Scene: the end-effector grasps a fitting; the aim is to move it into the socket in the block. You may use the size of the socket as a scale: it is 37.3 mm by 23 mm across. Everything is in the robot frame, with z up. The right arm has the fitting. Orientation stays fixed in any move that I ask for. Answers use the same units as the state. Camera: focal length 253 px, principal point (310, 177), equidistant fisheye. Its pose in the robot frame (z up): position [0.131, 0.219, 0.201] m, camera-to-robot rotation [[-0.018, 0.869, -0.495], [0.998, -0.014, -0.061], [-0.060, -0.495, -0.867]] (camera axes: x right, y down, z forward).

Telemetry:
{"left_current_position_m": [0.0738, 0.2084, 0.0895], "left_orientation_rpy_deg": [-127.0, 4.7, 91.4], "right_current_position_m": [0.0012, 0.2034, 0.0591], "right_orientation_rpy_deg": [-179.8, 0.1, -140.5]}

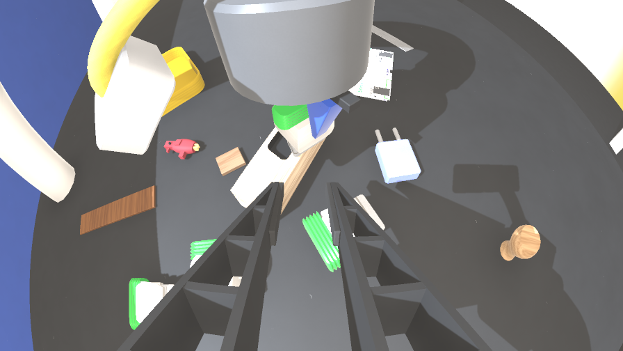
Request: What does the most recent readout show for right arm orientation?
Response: [-179.8, 0.1, -140.5]
